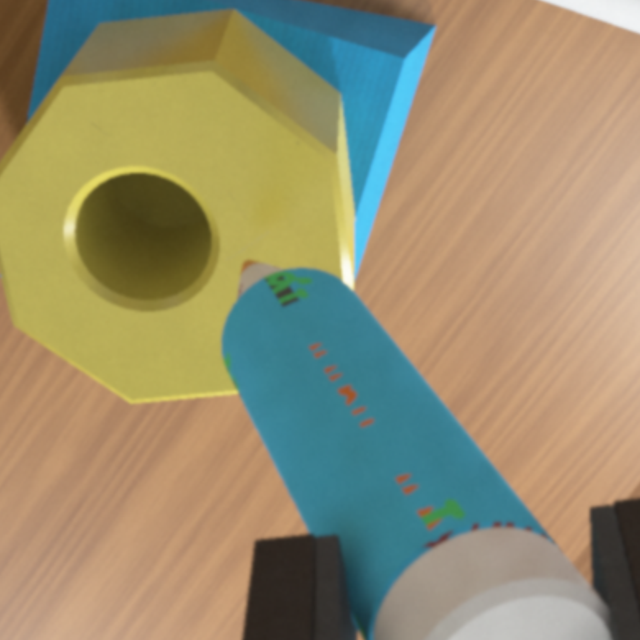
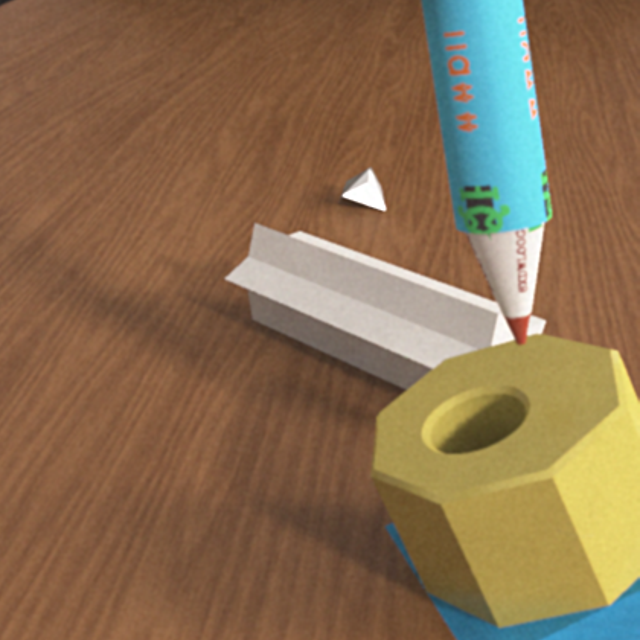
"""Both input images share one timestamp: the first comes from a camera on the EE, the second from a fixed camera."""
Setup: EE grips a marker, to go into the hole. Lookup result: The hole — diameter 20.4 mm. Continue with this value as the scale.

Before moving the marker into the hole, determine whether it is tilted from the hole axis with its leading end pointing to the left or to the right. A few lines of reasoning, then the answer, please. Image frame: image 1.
Leading end at [248, 265]
50 mm back along its center line: [349, 423]
If it were straight, that would be at [213, 447]
The difference has a component of 123.3 px to the right
At about 9.08 px/mm, that's 123.3 / 9.08 = 13.6 mm
Its tail end leans asin(13.6 / 50) = 16° that way, so its leading end points to the left
Answer: Left
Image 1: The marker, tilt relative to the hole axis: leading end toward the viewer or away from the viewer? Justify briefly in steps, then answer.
Leading end at [248, 265]
50 mm back along its center line: [349, 423]
If it were straight, that would be at [213, 447]
The difference has a component of 49.5 px toward the viewer
At about 7.9 px/mm, that's 49.5 / 7.9 = 6.3 mm
Its tail end leans asin(6.3 / 50) = 7° that way, so its leading end points away from the viewer
Answer: Away
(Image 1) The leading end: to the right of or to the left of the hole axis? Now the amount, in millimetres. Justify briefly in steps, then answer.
Leading end at [248, 265], hole at [142, 241]
Gap along the axis ≈ 8.3 mm
Pushed straight in, it lands at [252, 243]
Its miss has a component of 107.2 px to the right
Scale that way ≈ 6.85 px/mm
Offset = 107.2 / 6.85 = 15.6 mm
Answer: 15.6 mm right
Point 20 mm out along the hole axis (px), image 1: [120, 297]
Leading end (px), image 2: [521, 343]
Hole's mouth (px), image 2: [475, 418]
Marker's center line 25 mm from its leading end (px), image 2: [504, 226]
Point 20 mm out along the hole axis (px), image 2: [439, 339]
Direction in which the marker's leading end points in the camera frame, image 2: [0.19, 0.96, 0.18]
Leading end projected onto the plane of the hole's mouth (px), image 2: [535, 375]
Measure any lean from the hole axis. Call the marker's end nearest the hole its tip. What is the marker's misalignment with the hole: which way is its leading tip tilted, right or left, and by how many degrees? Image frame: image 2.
Left, 14 degrees
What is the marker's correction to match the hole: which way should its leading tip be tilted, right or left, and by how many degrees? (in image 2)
Right, 14 degrees
